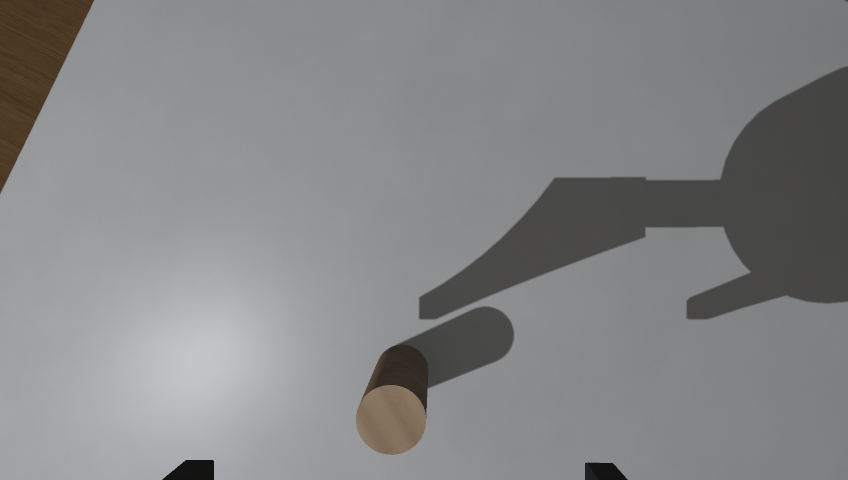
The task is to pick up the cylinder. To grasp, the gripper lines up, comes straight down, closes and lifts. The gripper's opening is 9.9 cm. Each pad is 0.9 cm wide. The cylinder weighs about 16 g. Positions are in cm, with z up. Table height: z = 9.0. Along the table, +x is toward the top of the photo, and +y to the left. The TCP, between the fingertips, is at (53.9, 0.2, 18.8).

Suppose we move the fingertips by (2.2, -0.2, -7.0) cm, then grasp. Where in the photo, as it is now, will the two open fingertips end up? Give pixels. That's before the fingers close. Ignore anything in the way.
(293, 337) and (539, 337)

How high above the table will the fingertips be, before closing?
2.8 cm

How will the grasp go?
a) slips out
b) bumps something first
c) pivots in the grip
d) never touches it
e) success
d

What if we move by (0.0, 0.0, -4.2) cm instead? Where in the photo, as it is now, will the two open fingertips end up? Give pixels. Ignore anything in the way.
(265, 415) and (549, 417)

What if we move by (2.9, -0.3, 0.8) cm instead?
(208, 374) and (605, 375)

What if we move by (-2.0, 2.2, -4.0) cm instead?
(202, 474) and (487, 476)
